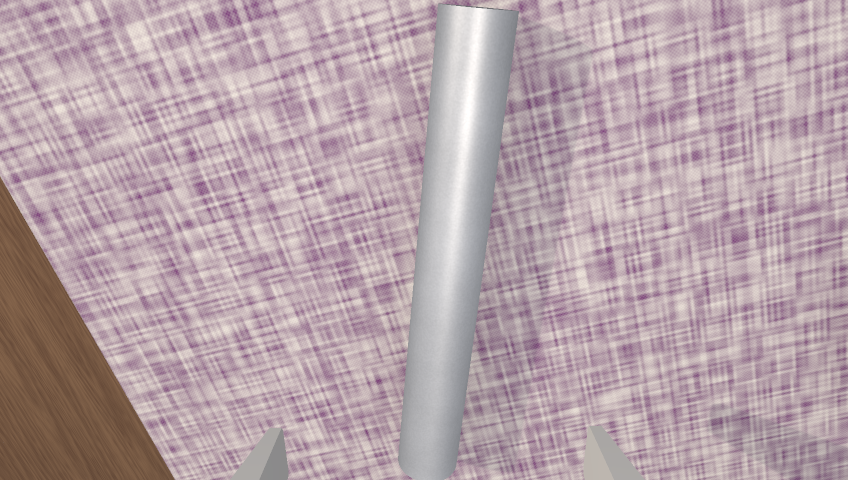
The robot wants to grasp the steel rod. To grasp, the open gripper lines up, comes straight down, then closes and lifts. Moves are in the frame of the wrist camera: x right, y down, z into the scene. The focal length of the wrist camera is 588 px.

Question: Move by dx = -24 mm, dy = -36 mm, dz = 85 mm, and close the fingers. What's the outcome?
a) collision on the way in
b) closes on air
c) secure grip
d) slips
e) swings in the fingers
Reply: a
